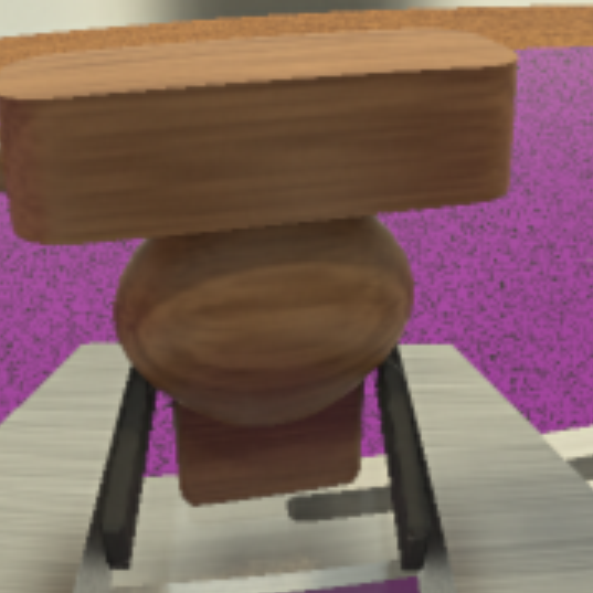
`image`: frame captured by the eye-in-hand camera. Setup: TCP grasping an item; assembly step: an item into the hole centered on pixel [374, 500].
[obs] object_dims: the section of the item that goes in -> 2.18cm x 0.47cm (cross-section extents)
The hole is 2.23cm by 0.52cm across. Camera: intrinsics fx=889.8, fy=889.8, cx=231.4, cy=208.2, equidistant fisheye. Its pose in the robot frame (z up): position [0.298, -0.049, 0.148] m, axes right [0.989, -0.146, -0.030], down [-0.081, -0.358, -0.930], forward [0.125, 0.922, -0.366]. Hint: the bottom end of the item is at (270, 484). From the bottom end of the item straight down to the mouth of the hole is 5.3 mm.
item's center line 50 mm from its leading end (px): (260, 71)
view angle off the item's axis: 50°
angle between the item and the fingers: 95°
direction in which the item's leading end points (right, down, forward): [0.04, 0.92, 0.38]
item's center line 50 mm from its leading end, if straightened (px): (263, 68)
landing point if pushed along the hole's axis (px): (270, 516)

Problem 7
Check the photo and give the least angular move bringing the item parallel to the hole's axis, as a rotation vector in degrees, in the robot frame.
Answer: [-1, 1, 0]

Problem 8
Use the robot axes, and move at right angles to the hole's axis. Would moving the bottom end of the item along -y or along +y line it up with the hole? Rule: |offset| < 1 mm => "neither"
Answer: neither

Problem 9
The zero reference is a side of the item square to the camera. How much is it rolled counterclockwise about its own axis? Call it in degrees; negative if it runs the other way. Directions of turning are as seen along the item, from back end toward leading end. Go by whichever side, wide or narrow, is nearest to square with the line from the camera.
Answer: 11

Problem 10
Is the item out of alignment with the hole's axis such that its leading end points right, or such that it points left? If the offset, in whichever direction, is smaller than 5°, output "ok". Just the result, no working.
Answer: ok

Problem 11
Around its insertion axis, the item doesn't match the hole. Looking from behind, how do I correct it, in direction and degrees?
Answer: Clockwise by 4°

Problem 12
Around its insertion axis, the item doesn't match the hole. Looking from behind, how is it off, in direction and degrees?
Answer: Counter-clockwise by 4°

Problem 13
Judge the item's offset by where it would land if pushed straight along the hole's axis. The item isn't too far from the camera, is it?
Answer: No, it isn't.

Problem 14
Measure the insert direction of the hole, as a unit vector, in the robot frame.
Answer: [0.00, 0.00, -1.00]

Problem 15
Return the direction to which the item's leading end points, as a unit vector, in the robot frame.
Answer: [0.01, 0.02, -1.00]

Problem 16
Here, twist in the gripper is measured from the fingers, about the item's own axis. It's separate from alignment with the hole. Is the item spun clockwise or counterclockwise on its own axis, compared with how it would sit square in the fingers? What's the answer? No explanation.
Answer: counterclockwise

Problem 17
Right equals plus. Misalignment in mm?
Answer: -12.9 mm
